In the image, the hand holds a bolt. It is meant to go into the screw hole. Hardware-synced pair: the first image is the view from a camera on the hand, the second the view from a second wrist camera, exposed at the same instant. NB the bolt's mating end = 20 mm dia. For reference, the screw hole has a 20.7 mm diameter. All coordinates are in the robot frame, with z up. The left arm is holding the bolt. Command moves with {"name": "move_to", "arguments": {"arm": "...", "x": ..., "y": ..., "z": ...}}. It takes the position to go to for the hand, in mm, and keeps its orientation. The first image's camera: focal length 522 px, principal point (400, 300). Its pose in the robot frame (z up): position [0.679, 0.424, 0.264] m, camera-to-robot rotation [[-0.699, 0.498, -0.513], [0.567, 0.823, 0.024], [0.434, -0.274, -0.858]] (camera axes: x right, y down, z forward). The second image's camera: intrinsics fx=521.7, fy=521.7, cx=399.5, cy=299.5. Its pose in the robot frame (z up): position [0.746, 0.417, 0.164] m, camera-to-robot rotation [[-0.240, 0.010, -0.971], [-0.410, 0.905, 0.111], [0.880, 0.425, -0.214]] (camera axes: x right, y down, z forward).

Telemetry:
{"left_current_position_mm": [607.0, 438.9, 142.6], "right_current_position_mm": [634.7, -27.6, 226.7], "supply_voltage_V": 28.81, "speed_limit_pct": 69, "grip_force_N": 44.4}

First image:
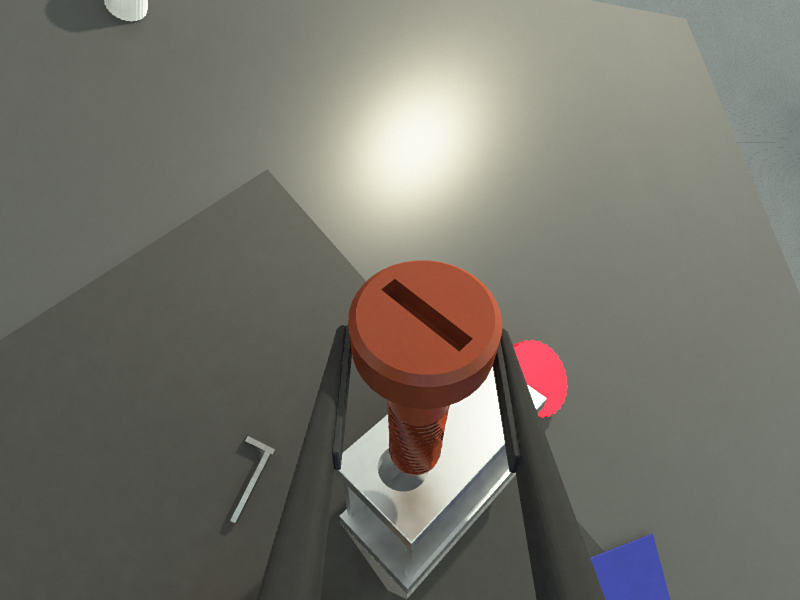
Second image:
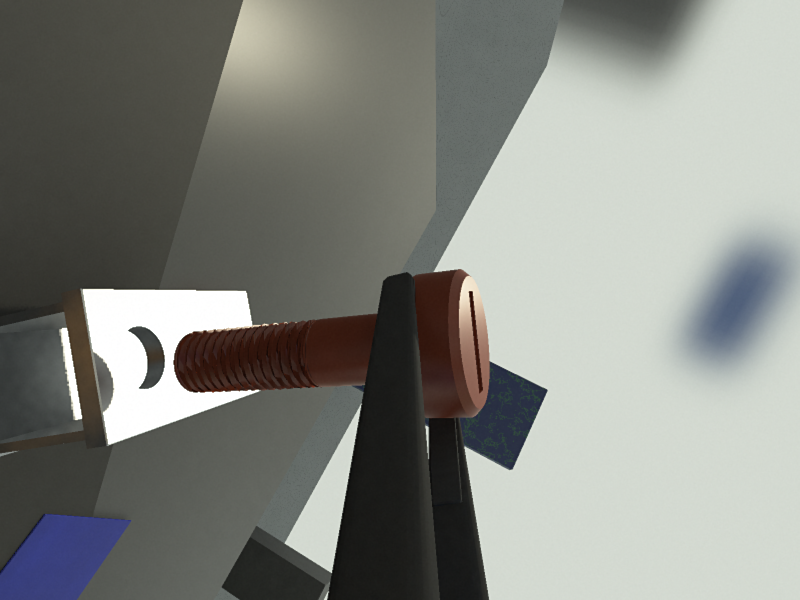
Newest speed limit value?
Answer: 69%
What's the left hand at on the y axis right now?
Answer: 438.9
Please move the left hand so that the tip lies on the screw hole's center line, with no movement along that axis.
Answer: {"name": "move_to", "arguments": {"arm": "left", "x": 608.3, "y": 435.2, "z": 139.9}}
